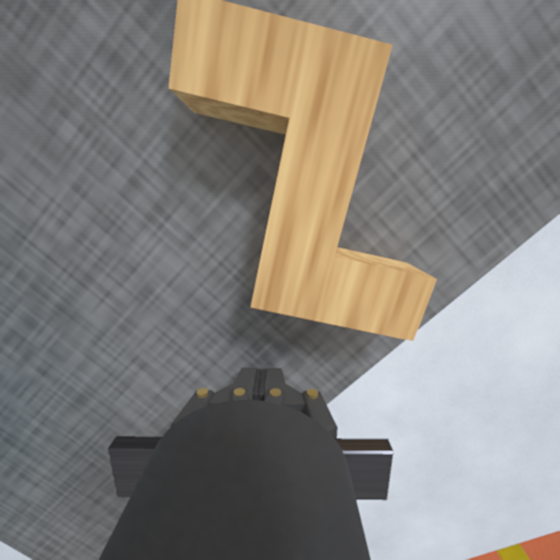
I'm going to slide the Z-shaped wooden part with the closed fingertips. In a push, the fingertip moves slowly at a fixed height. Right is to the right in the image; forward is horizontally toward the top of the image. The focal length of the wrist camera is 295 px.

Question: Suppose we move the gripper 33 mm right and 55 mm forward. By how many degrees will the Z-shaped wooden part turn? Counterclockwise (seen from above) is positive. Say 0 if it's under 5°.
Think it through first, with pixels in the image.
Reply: The push goes from [261, 380] to [335, 271].
In the image, it goes mostly up.
The center of mass is at [309, 191].
The push's line passes right of the center of mass.
Pushing up, right of the center of mass, turns it counterclockwise.
Answer: 16

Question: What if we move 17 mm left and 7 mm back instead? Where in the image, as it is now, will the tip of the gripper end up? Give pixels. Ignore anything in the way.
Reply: [227, 392]
